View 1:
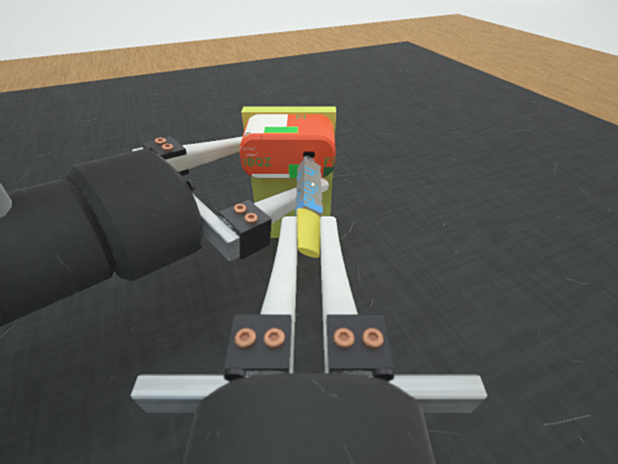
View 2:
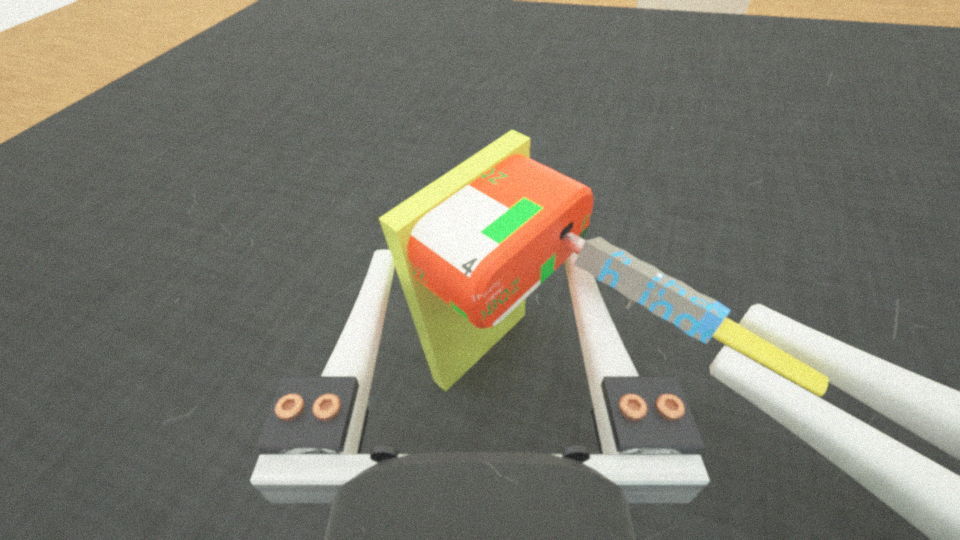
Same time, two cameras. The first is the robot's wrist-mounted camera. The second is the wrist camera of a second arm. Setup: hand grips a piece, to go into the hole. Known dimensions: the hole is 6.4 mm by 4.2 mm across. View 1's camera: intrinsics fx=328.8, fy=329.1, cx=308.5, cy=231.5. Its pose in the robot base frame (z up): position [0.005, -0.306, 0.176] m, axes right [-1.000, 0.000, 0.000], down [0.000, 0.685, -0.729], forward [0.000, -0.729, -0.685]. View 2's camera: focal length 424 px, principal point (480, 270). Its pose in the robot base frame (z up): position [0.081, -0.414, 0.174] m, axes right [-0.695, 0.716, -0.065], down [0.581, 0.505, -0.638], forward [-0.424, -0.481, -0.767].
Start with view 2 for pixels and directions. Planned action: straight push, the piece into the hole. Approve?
No. Turn the piece 31° anticlockwise, as seen from its tail end. Move the piece 2 mm toward the top of the picture and 2 mm toward the viewer. Then slide it straight in.
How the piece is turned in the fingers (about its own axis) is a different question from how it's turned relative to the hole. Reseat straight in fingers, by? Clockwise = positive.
-31°
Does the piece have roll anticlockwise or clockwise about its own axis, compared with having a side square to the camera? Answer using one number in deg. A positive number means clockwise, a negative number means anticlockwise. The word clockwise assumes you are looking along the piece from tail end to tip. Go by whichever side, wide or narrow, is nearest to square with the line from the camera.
-19
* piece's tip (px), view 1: (308, 159)
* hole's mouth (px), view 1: (309, 154)
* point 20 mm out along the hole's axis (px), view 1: (309, 175)
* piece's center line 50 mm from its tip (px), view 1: (308, 222)
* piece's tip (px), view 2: (565, 238)
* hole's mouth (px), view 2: (566, 230)
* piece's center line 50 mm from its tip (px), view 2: (739, 338)
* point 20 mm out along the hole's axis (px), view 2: (628, 265)
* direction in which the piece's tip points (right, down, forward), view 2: [-0.72, -0.51, 0.48]
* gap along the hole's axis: 0 mm
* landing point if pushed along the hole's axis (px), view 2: (565, 238)
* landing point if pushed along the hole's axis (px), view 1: (308, 159)
